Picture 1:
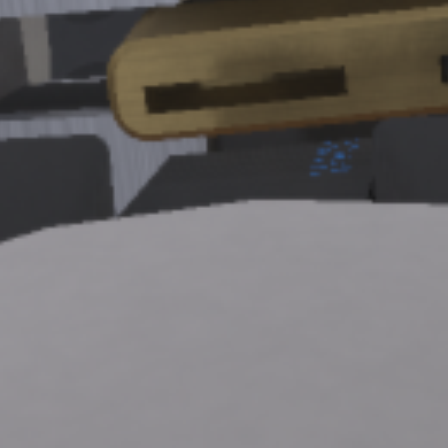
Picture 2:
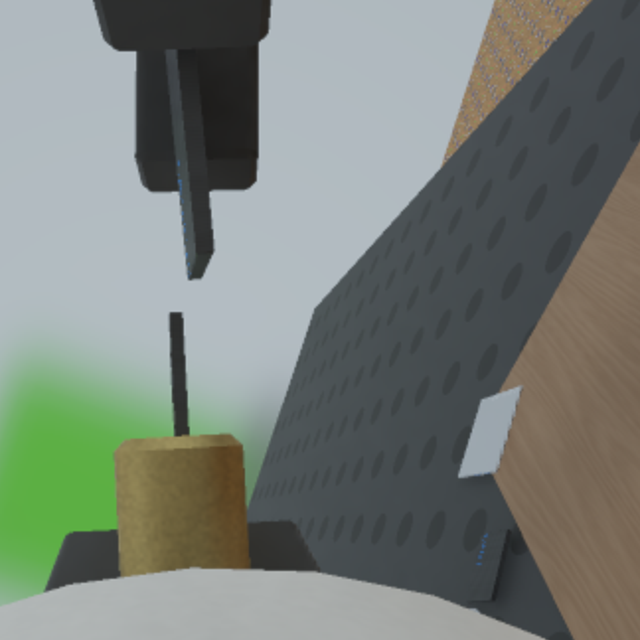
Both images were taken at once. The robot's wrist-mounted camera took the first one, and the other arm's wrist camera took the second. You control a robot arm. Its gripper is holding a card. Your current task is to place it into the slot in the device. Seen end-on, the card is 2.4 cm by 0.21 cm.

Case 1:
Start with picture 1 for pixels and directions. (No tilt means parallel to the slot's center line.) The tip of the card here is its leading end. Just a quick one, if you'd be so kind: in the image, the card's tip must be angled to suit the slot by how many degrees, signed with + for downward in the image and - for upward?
-2.0°

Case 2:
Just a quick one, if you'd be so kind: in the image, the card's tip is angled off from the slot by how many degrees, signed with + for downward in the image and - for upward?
+2.0°

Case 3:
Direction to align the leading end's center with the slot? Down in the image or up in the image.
up

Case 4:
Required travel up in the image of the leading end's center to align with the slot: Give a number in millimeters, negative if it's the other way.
2

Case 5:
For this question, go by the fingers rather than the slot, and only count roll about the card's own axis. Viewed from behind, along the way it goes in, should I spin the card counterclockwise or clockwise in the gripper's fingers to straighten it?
clockwise

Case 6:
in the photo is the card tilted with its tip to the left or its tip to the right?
right
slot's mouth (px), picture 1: (244, 90)
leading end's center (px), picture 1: (275, 155)
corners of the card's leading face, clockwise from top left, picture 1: (170, 155), (382, 136), (384, 154), (172, 173)
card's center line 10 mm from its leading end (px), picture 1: (263, 176)
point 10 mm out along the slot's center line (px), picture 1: (239, 109)
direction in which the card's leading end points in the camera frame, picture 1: [0.21, -0.12, 0.97]
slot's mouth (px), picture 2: (185, 437)
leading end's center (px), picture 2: (199, 268)
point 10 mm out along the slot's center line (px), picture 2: (181, 354)
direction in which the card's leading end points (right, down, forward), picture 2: [0.10, 0.99, 0.07]
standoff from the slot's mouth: 21 mm
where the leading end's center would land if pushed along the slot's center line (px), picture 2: (208, 436)
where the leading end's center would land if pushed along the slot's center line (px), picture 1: (282, 110)

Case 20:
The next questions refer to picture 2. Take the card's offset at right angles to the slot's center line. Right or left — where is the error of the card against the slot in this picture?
Right

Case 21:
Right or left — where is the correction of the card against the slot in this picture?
Left
